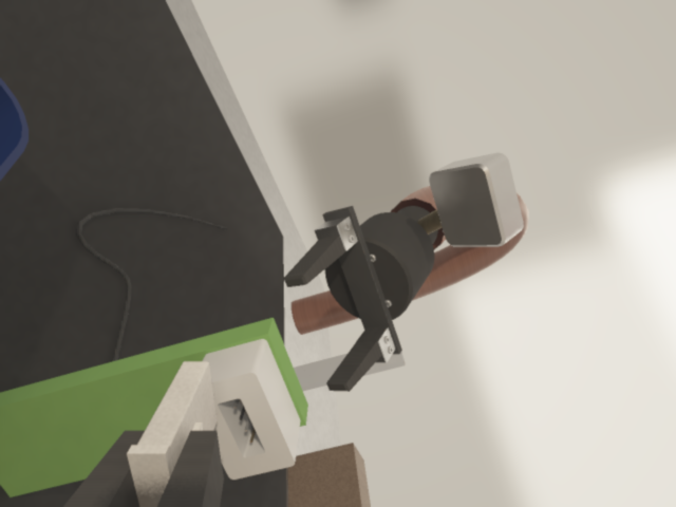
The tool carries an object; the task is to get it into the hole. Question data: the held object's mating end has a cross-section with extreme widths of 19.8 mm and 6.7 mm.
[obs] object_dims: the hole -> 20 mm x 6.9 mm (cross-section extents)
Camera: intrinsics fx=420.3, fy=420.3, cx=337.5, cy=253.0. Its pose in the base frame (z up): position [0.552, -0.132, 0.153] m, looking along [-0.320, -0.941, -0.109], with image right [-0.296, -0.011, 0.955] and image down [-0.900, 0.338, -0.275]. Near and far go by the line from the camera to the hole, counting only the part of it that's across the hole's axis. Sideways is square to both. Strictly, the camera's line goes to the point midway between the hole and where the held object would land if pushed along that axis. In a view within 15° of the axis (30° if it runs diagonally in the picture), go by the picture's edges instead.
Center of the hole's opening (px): (242, 428)
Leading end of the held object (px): (200, 392)
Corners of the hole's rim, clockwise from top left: (216, 403), (240, 397), (266, 452), (243, 458)
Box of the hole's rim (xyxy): [216, 397, 266, 458]
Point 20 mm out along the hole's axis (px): (222, 490)
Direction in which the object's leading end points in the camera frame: [0.00, -0.37, 0.93]
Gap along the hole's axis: 3.0 mm
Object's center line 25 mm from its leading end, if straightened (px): (162, 470)
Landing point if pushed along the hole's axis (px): (204, 385)

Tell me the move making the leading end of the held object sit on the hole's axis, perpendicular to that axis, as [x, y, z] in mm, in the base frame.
[-16.7, 0.0, 4.3]

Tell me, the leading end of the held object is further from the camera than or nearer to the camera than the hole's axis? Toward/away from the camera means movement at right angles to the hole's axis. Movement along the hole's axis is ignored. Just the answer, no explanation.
Nearer

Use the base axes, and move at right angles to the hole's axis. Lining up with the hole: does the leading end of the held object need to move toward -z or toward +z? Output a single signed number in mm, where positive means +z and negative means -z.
4.3

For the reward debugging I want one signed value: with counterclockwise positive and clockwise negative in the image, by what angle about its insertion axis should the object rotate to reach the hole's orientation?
17°

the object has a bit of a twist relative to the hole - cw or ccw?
cw

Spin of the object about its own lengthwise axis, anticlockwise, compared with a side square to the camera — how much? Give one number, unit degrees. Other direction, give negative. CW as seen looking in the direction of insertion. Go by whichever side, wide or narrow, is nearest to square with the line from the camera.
26

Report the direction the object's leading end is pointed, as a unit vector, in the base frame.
[0.04, -1.00, 0.00]

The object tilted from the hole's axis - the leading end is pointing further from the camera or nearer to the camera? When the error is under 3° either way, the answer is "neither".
neither
